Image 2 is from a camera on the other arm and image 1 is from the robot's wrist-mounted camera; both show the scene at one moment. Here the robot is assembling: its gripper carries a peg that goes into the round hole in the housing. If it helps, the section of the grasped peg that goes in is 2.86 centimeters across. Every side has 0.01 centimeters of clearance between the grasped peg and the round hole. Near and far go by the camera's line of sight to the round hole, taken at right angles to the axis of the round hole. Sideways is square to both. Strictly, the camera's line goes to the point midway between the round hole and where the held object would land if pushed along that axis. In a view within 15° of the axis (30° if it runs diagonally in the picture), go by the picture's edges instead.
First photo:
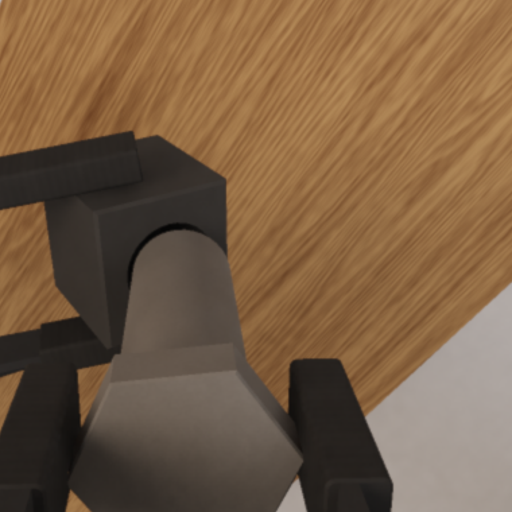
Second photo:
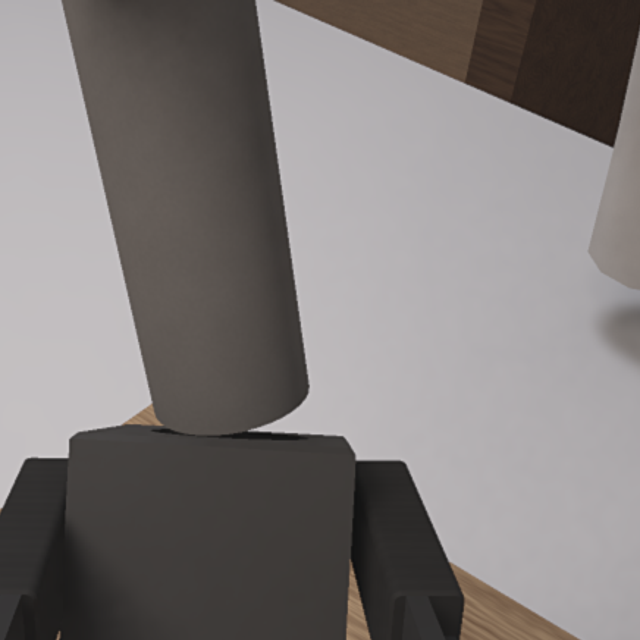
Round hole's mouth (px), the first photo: (171, 267)
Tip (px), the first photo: (181, 277)
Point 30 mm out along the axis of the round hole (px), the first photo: (221, 312)
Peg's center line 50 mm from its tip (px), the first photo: (183, 348)
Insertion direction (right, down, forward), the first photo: [-0.47, -0.43, 0.77]
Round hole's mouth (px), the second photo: (229, 434)
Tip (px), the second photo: (231, 396)
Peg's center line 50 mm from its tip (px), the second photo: (180, 116)
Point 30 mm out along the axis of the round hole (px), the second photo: (238, 269)
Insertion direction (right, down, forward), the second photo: [-0.05, 1.00, 0.01]
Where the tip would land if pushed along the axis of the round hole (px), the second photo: (229, 434)
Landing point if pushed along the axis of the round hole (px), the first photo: (171, 267)

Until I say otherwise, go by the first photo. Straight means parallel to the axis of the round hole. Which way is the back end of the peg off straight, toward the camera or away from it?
Toward the camera, by 25°.

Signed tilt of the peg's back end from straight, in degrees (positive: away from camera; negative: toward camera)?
-25°

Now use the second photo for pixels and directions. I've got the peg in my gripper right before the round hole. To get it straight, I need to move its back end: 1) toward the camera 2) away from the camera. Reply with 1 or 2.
2

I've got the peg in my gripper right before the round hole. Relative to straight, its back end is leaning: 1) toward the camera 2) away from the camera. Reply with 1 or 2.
1
